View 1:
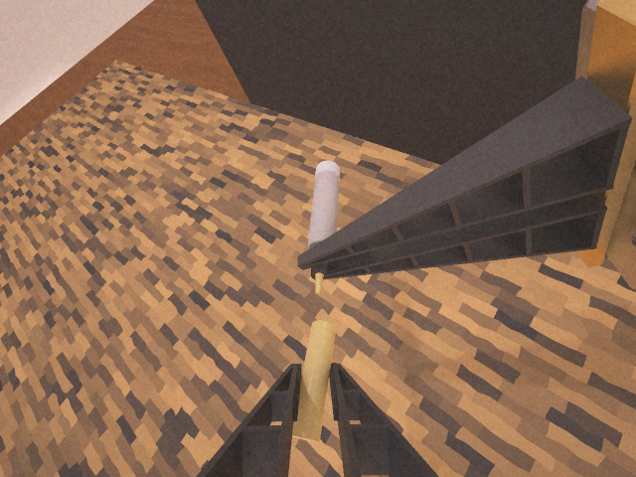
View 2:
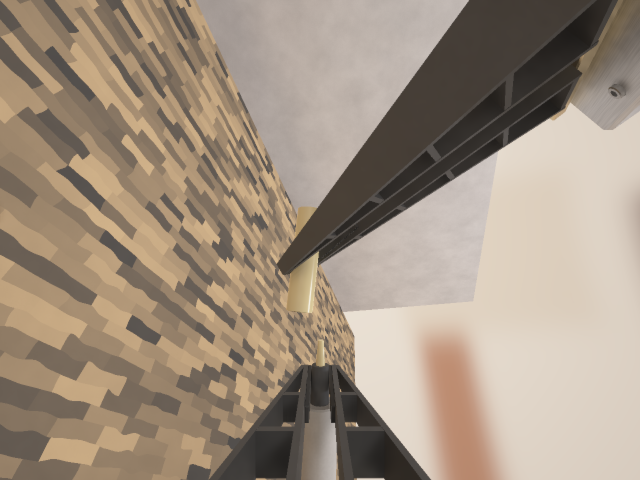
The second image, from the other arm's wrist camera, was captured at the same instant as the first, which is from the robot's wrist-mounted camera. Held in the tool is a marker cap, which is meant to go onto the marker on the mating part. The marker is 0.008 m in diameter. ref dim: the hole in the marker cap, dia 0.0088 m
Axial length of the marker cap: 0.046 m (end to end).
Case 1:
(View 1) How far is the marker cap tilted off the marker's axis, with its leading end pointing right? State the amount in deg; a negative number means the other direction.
6

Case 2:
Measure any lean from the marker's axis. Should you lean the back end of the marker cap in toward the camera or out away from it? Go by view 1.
away

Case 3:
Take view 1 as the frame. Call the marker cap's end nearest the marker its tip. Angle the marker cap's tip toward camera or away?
toward

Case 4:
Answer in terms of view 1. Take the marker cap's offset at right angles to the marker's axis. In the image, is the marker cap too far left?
No

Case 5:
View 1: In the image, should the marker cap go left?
Yes

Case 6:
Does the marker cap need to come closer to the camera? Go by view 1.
Yes.

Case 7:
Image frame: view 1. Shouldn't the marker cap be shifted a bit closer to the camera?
Yes
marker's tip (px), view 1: (317, 293)
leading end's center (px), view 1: (324, 325)
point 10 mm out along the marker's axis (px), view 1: (316, 313)
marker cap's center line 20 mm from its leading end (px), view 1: (316, 368)
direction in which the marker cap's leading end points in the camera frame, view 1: [0.18, -0.78, 0.60]
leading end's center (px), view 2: (299, 311)
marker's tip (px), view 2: (320, 340)
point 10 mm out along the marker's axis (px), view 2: (321, 316)
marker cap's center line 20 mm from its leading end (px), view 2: (304, 265)
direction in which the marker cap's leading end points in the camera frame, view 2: [-0.10, 0.98, -0.16]
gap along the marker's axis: 11.8 mm
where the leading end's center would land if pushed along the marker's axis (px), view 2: (298, 339)
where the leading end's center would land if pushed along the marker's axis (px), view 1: (325, 302)

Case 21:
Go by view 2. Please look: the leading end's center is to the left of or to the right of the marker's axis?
left

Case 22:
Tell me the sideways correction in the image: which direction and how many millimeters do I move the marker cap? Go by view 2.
Right, 9.7 mm
